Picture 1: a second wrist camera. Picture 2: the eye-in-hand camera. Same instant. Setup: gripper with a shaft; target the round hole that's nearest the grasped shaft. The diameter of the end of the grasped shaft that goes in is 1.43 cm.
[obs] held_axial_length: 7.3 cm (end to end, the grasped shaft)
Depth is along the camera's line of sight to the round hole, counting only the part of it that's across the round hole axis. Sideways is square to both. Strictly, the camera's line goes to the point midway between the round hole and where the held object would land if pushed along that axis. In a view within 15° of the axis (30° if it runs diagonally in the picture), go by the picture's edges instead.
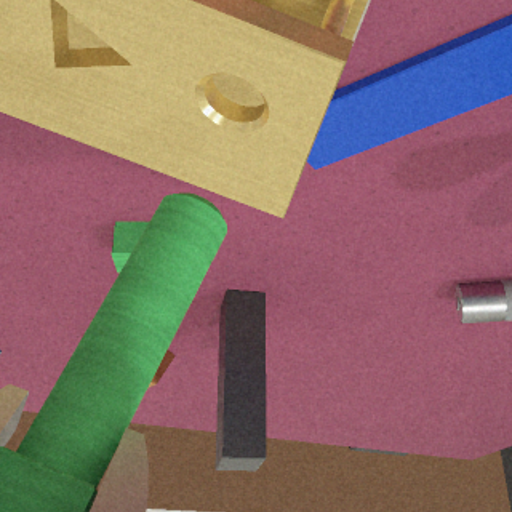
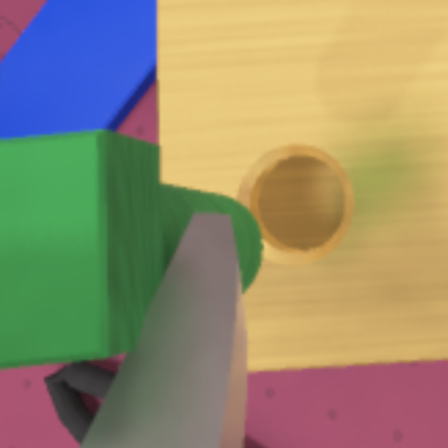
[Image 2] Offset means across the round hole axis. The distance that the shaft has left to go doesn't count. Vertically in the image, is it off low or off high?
Low

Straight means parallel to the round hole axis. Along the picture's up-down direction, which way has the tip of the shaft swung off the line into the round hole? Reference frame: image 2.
Downward

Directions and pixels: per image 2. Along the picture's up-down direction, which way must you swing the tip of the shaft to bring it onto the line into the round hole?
Upward

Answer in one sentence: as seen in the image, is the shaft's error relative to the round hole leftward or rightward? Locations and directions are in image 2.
Its error is leftward.

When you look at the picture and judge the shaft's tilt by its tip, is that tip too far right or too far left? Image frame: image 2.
The tip is too far left.

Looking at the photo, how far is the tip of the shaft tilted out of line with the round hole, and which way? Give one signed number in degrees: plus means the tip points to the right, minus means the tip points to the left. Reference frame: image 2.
-4°

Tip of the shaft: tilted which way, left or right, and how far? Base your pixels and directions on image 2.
4° to the left
